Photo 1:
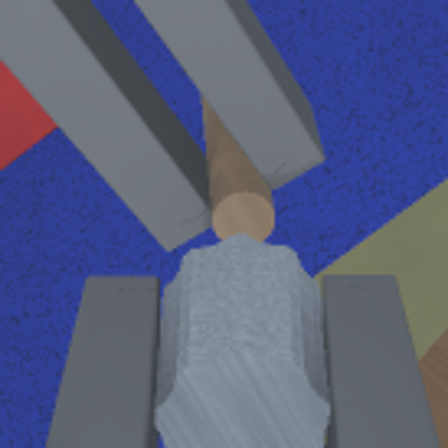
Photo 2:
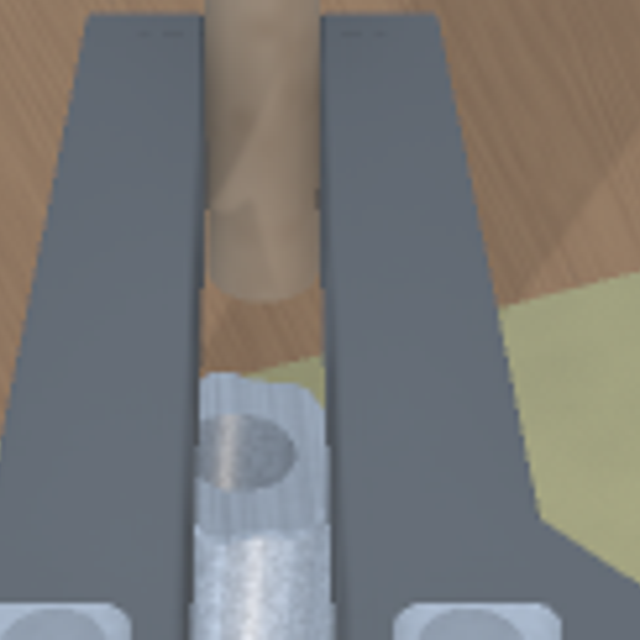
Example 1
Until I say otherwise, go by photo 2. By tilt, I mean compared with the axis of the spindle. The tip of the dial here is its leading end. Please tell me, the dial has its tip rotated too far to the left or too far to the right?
Too far to the right.
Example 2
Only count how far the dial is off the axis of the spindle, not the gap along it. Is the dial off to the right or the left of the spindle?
It's off to the left.
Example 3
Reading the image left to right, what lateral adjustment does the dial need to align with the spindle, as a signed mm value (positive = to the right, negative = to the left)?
+1.6 mm
